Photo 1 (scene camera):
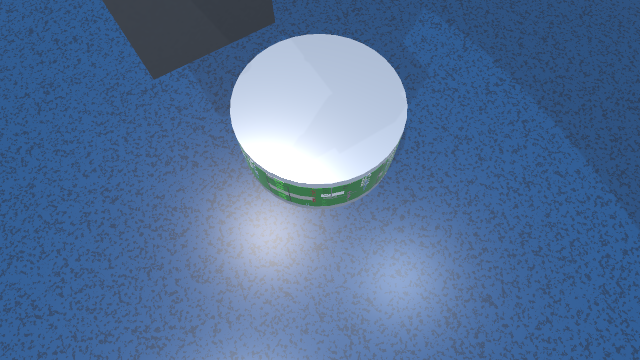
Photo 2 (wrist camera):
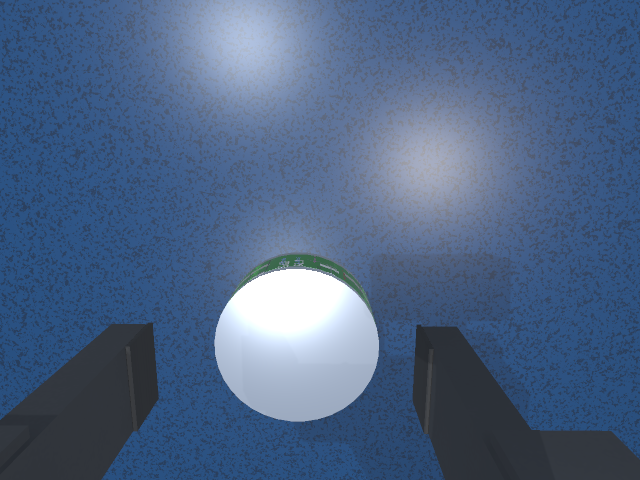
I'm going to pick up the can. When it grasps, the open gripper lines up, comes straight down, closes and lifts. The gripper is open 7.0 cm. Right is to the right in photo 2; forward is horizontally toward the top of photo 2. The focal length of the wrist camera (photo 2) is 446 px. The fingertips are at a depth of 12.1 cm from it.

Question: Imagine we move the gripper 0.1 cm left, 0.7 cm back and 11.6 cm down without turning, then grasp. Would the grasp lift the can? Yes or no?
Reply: No

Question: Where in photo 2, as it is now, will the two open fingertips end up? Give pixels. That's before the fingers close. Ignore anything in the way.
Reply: [235, 267] and [367, 268]

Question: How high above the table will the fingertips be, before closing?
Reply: 2.1 cm
